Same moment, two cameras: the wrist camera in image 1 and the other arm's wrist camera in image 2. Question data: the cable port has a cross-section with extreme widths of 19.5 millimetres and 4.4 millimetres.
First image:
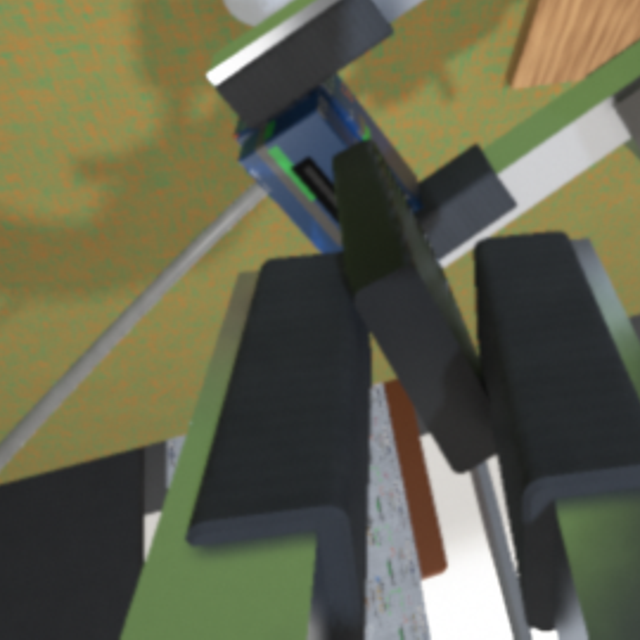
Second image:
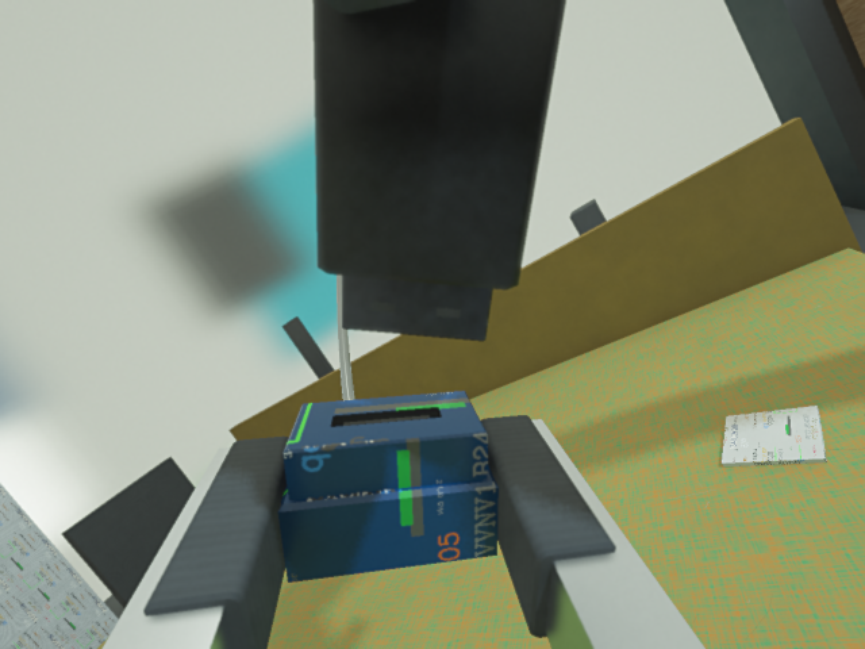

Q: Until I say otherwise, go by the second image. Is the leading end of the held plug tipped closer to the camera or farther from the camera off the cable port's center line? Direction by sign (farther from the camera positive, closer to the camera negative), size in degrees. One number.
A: +8
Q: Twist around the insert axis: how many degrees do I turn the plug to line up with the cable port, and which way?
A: 9°, counterclockwise
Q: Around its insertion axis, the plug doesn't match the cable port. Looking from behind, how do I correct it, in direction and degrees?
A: Counter-clockwise by 9°
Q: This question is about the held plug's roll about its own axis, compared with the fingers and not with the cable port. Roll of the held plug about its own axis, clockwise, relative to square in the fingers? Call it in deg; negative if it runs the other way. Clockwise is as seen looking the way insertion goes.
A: -22
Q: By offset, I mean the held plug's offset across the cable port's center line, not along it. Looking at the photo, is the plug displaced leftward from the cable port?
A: No
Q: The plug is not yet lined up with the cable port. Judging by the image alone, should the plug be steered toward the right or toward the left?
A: Toward the left
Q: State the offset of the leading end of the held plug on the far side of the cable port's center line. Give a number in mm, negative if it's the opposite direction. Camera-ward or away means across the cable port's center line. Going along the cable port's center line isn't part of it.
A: -13.4
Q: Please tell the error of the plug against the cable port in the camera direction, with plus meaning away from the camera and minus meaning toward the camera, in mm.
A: -13.4 mm
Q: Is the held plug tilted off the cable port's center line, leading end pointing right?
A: no
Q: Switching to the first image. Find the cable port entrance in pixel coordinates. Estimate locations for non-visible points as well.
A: (331, 198)
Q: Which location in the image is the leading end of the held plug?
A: (382, 196)
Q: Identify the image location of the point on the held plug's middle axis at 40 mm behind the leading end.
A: (423, 334)
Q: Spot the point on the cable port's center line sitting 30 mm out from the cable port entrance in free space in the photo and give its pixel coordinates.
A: (327, 302)
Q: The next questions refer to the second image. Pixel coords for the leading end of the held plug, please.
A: (414, 330)
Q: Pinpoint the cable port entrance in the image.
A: (386, 416)
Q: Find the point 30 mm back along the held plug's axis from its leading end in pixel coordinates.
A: (433, 80)
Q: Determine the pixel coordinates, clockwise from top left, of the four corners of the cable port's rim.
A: (332, 415), (438, 406), (442, 417), (330, 427)
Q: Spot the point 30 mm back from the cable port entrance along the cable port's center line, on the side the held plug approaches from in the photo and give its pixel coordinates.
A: (376, 247)
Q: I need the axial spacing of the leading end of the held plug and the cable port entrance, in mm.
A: 19.4 mm
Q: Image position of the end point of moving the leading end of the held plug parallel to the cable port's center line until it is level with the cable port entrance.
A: (419, 455)
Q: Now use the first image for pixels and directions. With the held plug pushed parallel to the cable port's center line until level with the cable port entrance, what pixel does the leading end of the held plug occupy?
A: (377, 142)
